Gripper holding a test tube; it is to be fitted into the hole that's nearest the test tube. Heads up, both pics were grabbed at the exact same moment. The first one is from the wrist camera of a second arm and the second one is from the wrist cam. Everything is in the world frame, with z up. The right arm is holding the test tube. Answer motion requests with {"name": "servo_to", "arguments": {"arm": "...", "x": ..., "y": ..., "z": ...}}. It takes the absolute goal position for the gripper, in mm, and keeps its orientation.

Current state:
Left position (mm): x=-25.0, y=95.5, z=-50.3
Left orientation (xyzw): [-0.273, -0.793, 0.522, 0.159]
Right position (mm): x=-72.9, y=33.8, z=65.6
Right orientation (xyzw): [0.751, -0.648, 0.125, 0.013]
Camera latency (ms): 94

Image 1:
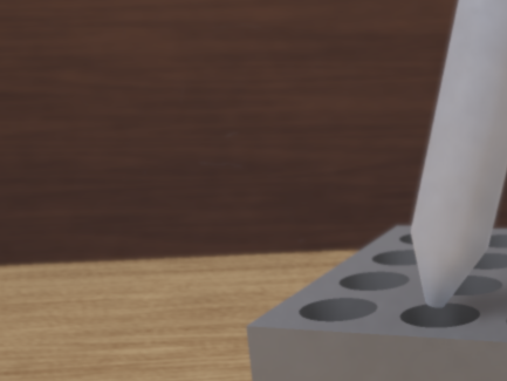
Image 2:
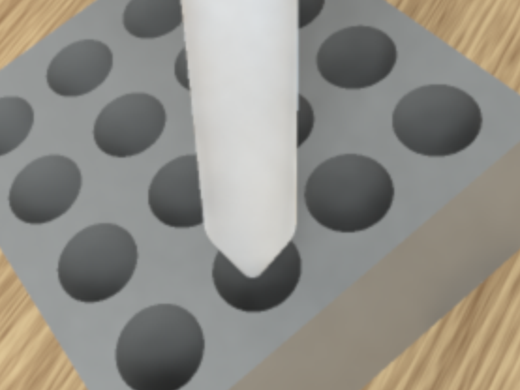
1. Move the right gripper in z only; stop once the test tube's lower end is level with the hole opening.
{"name": "servo_to", "arguments": {"arm": "right", "x": -72.9, "y": 33.8, "z": 62.7}}
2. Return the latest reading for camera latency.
94 ms
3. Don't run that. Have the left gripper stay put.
{"name": "servo_to", "arguments": {"arm": "left", "x": -25.0, "y": 95.5, "z": -50.3}}
